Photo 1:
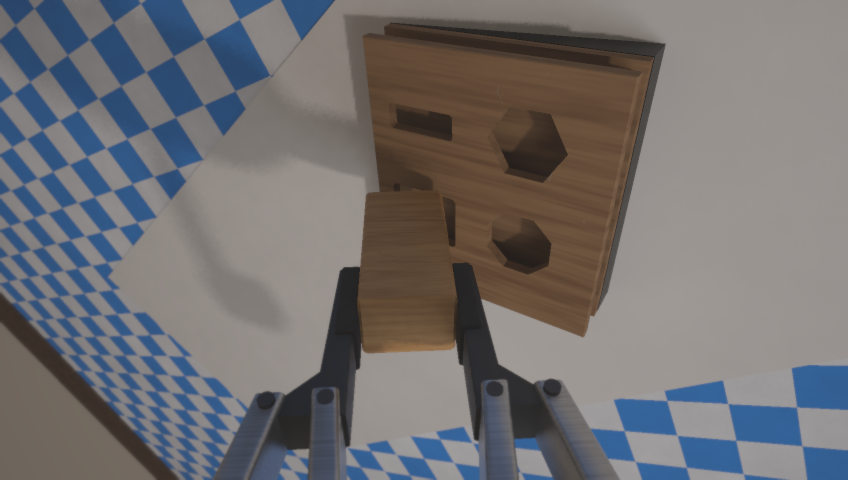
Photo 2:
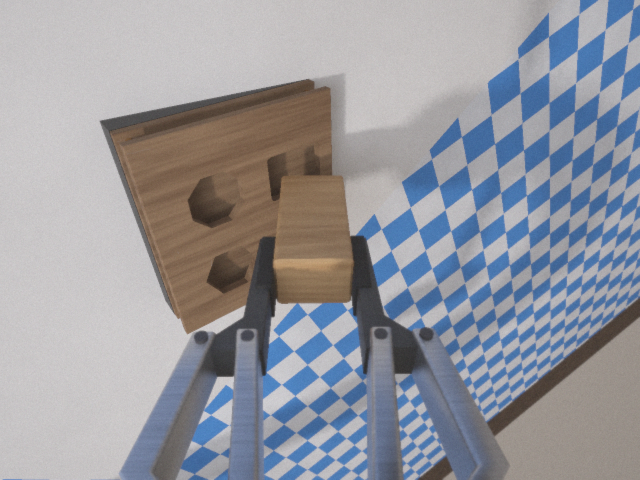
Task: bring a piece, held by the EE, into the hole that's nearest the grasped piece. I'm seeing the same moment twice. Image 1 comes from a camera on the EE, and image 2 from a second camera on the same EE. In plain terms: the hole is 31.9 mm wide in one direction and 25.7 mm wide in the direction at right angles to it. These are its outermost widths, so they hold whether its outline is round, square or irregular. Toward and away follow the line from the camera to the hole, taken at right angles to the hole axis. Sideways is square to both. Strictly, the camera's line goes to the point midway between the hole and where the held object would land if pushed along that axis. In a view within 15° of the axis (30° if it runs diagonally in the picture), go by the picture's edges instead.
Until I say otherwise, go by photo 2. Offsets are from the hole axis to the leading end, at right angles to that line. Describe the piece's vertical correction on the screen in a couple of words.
Move it up
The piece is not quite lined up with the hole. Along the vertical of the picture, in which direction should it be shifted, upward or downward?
Upward
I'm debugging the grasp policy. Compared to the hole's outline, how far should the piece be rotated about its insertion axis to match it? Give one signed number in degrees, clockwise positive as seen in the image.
-2°
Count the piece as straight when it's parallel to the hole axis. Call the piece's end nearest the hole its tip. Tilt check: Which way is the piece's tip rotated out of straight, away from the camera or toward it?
The tip is rotated 24° away from the camera.
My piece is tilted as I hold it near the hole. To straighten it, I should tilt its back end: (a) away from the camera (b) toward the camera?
a
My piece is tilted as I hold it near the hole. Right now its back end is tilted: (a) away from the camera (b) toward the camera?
b
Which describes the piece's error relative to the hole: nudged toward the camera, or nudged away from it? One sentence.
It's nudged away from the camera.
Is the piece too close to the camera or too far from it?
Too far
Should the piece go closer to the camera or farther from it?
Closer
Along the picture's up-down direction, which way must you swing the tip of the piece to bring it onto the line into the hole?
Downward
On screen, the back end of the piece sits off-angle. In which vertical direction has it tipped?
Down
